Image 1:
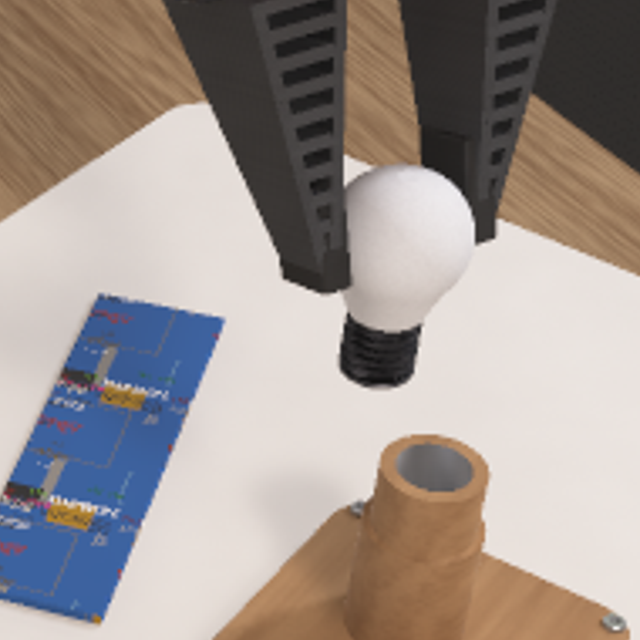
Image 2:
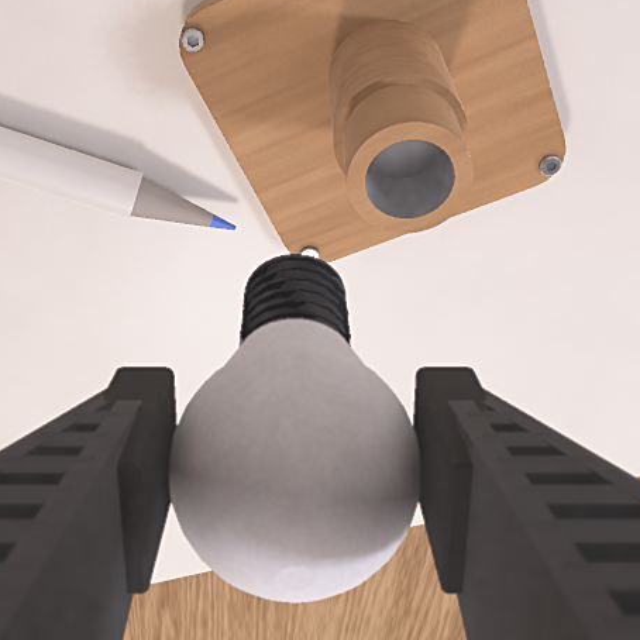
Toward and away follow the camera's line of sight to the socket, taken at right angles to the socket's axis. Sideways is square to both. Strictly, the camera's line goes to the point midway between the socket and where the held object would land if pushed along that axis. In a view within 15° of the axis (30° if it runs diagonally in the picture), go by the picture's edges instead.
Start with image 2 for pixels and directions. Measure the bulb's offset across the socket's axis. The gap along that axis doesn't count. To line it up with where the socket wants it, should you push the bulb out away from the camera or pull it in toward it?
Push out
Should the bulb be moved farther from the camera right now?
Yes
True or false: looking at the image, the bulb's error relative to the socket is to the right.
False
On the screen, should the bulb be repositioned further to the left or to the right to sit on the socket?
It should be repositioned further to the right.
